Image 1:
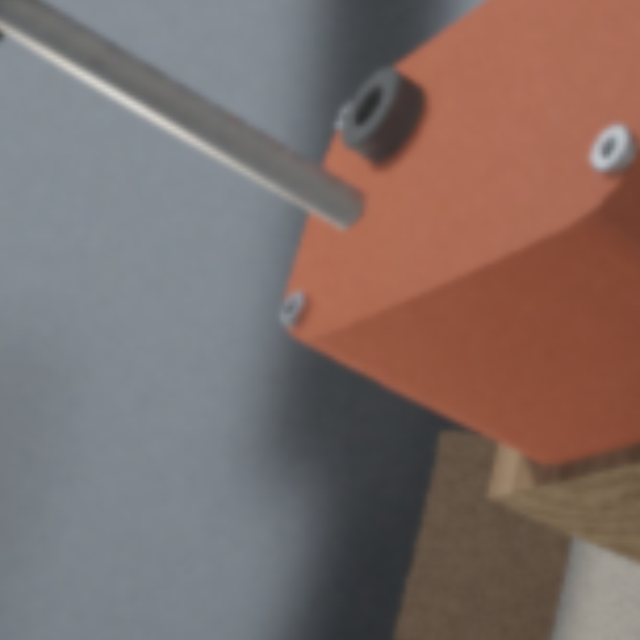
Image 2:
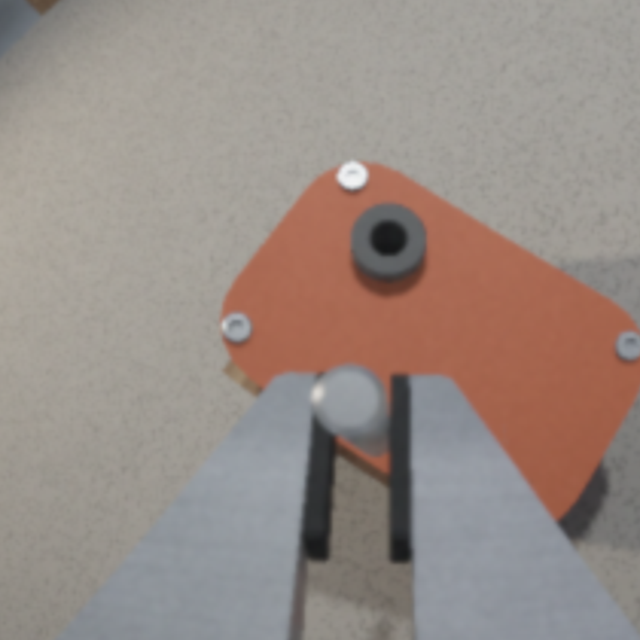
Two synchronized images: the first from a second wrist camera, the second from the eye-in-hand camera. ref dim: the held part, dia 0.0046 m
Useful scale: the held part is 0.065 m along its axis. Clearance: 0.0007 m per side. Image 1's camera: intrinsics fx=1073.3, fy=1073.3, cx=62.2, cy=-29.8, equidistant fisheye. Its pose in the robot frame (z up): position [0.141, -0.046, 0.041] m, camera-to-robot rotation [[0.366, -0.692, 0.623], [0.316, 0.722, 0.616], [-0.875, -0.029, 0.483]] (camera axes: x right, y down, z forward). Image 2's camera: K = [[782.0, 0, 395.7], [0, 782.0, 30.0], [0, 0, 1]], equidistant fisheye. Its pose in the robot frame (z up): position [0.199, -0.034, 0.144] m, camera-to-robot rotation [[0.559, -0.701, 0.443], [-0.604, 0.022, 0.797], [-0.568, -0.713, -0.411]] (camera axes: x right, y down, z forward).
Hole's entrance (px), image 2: [388, 238]
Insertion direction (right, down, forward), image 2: [-0.01, 0.53, 0.85]
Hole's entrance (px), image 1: [367, 105]
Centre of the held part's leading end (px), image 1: [356, 212]
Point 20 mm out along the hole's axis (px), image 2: [389, 196]
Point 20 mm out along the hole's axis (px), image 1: [246, 29]
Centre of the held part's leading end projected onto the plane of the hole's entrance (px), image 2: [376, 443]
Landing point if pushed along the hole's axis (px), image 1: [408, 243]
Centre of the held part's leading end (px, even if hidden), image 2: [375, 441]
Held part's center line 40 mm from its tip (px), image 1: [25, 16]

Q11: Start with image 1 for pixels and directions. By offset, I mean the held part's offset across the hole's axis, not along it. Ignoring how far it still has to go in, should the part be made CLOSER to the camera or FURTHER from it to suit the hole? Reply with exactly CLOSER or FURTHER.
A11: FURTHER

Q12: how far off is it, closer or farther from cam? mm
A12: closer, 30.7 mm
